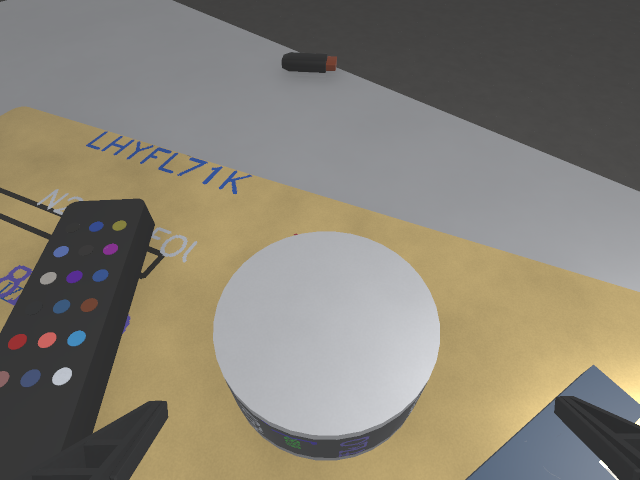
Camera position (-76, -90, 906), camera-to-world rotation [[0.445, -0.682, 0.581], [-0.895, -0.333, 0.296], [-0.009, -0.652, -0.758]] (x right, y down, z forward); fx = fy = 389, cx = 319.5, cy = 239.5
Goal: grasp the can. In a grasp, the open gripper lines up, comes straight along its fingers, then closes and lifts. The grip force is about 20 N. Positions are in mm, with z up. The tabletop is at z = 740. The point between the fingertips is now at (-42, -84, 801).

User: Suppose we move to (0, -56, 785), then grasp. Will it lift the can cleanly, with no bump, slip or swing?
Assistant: No.

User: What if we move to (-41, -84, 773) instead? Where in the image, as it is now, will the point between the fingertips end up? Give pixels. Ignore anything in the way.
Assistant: (355, 432)

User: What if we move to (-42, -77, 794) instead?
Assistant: (335, 403)

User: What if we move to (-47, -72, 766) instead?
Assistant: (313, 436)
